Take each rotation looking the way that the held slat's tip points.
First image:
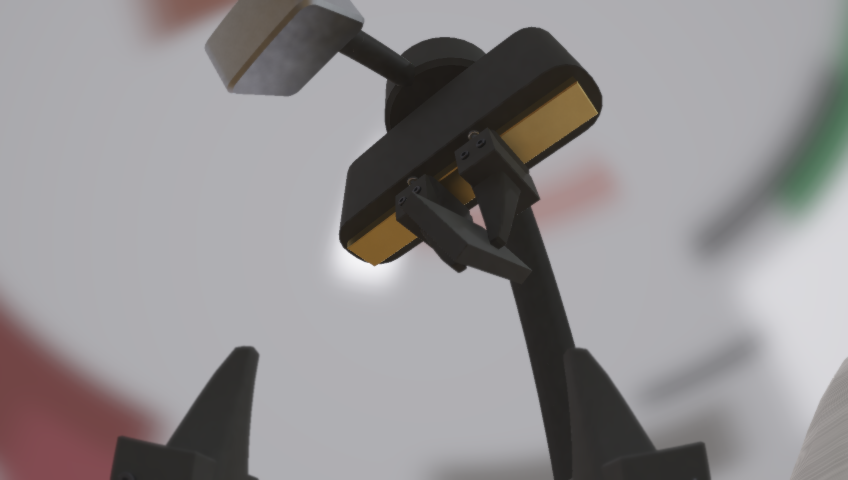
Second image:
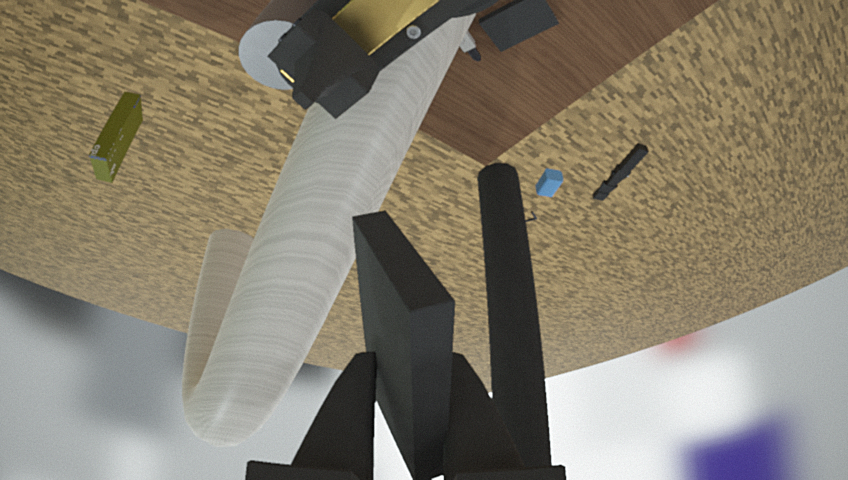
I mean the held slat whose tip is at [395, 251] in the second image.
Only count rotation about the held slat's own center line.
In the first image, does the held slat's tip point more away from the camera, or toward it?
Toward

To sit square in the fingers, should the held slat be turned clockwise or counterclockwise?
Counterclockwise
